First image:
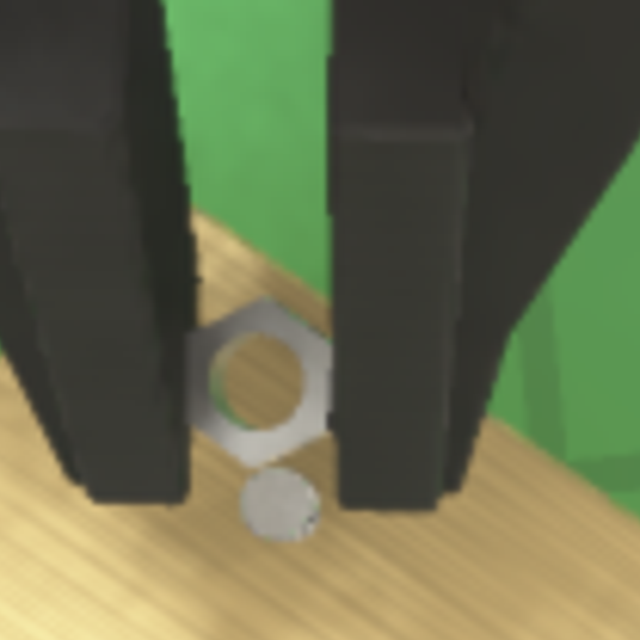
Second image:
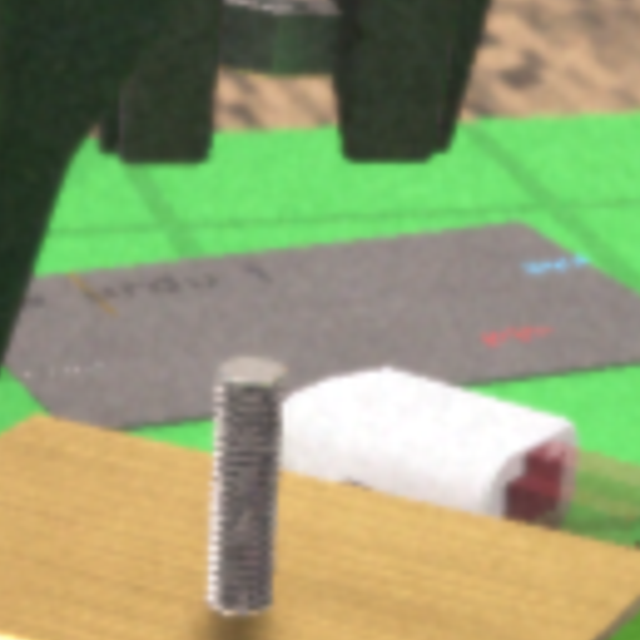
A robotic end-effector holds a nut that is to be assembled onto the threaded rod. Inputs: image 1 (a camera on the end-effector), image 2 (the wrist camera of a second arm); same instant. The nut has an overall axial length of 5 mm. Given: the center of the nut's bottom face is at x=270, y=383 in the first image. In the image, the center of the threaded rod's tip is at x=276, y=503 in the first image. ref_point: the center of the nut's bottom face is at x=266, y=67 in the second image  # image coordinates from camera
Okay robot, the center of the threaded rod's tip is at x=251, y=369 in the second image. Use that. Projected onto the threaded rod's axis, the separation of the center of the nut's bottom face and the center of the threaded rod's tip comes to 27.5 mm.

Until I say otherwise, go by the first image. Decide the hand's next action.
Tilt the nut's rear end 7° right and 4° up in the image, pivoting on its leading end. Move the nut 1.0 mm left and 7.4 mm down in the image. Then guide it straight on.
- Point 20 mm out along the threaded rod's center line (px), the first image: x=262, y=497
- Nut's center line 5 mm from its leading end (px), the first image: x=257, y=382
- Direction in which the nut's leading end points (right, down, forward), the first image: [0.12, -0.19, 0.97]
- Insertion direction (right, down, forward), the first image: [0.00, -0.13, 0.99]
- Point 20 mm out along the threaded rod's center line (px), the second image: x=263, y=134
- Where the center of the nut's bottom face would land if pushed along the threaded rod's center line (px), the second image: x=249, y=401
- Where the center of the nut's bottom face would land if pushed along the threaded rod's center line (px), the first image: x=288, y=409
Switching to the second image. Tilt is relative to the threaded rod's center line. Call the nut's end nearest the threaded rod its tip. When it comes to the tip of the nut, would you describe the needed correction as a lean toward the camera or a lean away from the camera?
Away
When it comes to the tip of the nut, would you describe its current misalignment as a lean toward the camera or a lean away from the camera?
Toward
